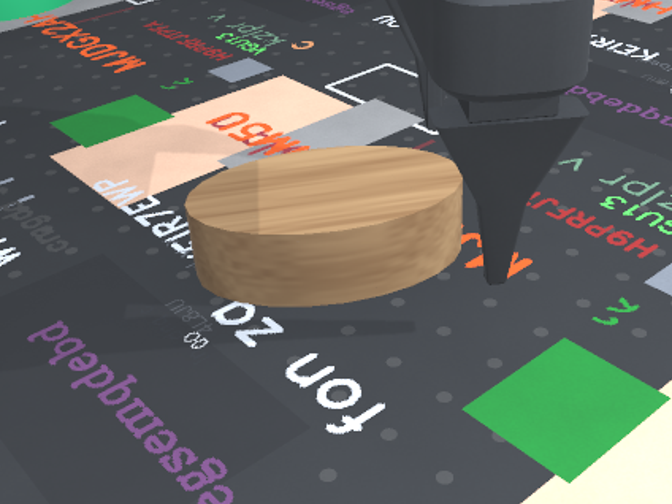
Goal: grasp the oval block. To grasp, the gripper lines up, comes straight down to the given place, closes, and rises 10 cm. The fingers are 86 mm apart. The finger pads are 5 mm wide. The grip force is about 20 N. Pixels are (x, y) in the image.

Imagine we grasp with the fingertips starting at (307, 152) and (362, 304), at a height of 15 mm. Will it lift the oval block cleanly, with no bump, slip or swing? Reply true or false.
true
